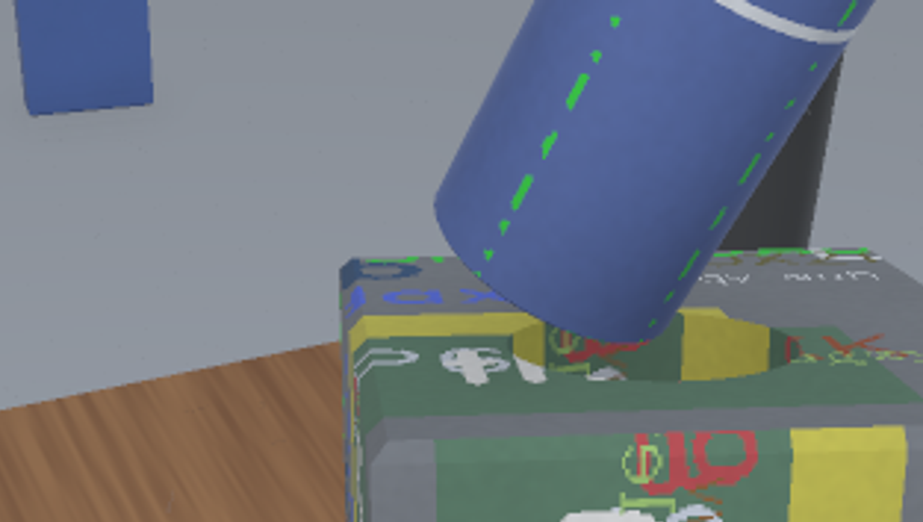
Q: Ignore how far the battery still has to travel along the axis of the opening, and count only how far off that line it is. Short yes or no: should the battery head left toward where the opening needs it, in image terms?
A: No
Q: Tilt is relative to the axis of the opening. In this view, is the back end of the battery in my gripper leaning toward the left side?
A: No
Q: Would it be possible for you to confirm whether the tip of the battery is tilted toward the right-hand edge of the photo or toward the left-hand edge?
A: It is tilted toward the left-hand edge.
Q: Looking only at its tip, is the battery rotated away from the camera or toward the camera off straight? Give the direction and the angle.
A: Away from the camera, 17°
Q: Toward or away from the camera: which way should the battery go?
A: Toward the camera
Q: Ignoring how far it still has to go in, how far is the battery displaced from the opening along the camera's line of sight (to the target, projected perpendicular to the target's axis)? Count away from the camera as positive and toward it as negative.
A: +1.5 mm
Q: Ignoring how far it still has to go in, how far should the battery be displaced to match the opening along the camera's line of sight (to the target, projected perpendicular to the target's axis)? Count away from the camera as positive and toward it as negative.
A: -1.5 mm
